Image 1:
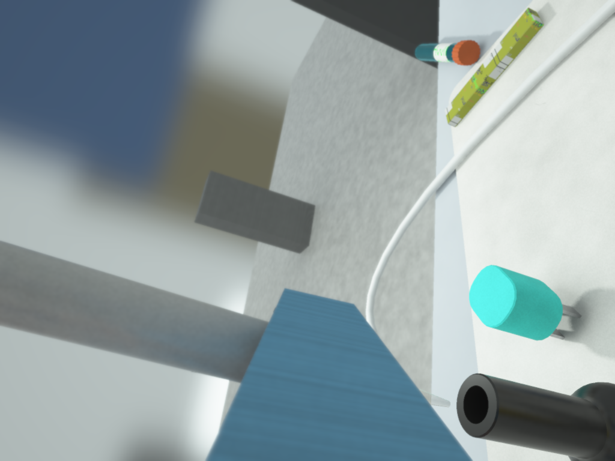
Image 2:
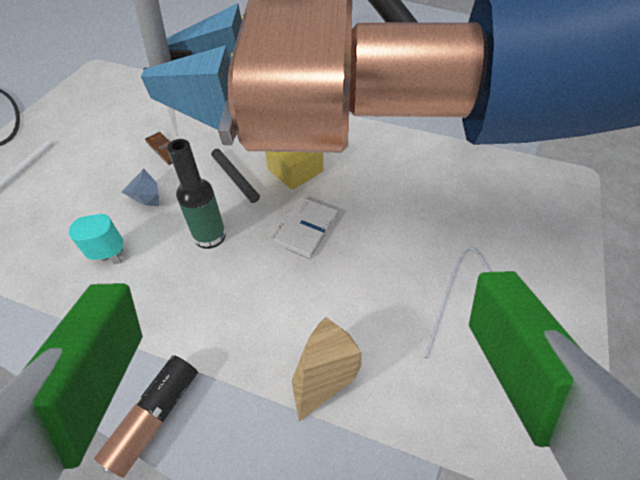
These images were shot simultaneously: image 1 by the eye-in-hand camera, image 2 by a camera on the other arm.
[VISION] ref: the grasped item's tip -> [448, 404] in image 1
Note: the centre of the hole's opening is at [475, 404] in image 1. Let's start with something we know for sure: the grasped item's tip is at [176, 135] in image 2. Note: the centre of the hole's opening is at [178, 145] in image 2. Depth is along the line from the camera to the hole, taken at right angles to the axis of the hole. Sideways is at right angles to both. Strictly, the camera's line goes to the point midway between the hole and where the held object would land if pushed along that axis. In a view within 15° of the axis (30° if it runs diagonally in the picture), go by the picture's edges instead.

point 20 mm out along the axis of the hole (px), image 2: [169, 120]
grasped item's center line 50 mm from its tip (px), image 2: [158, 58]
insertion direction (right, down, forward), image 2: [0.00, 0.60, 0.80]
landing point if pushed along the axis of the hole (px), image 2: [180, 145]
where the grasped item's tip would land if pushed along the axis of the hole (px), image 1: [476, 410]
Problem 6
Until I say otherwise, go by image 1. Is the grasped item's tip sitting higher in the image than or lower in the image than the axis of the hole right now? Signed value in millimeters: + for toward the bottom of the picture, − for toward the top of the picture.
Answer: 1.3
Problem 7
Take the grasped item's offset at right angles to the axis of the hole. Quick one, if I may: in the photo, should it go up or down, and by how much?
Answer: Up, 1.3 mm
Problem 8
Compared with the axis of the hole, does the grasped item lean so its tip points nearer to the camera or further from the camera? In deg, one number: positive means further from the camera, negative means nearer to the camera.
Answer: 7
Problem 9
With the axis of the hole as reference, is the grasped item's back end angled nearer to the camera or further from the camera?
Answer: nearer
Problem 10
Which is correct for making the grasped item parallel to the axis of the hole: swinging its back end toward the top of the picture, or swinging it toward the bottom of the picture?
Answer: down
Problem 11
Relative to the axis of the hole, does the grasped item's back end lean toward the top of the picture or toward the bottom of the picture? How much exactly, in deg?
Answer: up, 2°
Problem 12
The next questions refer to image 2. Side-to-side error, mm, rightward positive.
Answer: 1.1 mm
